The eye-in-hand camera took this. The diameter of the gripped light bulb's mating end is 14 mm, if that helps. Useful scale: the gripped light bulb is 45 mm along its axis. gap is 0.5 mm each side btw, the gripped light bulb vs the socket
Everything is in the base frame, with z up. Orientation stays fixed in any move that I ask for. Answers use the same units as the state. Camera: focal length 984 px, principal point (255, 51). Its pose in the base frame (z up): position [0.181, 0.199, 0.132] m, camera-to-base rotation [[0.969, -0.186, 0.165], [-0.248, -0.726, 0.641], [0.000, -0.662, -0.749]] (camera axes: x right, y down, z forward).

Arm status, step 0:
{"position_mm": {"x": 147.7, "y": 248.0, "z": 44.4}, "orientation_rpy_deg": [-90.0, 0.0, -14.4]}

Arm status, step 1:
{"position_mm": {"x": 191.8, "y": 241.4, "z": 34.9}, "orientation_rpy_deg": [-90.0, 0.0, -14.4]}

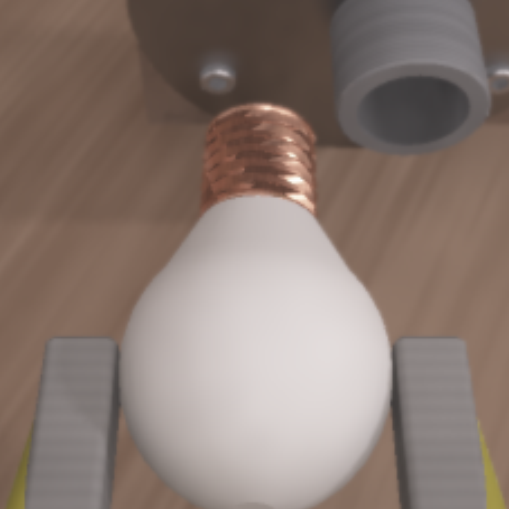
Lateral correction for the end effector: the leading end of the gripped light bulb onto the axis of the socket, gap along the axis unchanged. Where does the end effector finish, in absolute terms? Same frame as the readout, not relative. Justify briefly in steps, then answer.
Now at {"x": 191.8, "y": 241.4, "z": 34.9}
Move by {"x": 19.6, "y": -5.0, "z": -3.5}
x: 191.8 + 19.6 = 211.4
y: 241.4 - 5.0 = 236.4
z: 34.9 - 3.5 = 31.4
Answer: {"x": 211.4, "y": 236.4, "z": 31.4}
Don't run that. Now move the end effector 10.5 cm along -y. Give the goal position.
{"x": 191.8, "y": 136.4, "z": 34.9}
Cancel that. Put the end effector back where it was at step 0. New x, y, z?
{"x": 147.7, "y": 248.0, "z": 44.4}
